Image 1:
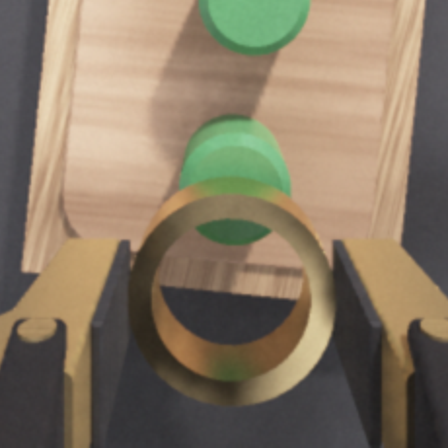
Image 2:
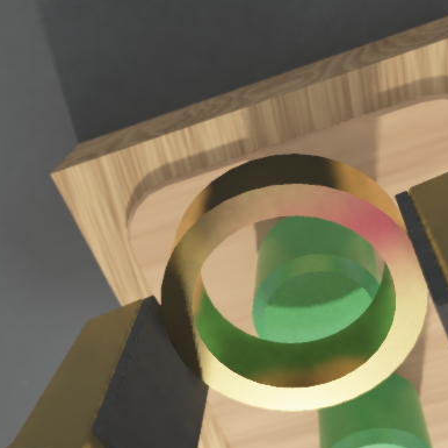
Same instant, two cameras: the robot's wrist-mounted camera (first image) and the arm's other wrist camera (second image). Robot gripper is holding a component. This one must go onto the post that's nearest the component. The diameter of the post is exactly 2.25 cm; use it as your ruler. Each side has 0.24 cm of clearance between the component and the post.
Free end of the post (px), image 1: (235, 192)
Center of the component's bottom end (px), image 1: (230, 271)
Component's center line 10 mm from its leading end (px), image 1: (231, 296)
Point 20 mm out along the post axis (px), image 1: (239, 233)
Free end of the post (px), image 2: (319, 320)
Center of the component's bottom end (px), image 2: (292, 268)
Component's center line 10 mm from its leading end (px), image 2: (294, 304)
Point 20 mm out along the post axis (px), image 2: (324, 399)
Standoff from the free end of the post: 5 mm
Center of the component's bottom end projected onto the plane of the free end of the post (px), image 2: (292, 253)
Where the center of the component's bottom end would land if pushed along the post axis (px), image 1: (229, 259)

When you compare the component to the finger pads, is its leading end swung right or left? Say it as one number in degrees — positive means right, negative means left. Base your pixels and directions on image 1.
+1

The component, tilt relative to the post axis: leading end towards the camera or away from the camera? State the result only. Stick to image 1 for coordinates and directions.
Away

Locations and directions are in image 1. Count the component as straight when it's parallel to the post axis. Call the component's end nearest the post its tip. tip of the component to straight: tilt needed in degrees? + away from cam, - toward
-2°

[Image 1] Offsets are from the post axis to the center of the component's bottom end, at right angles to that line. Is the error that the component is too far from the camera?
Yes
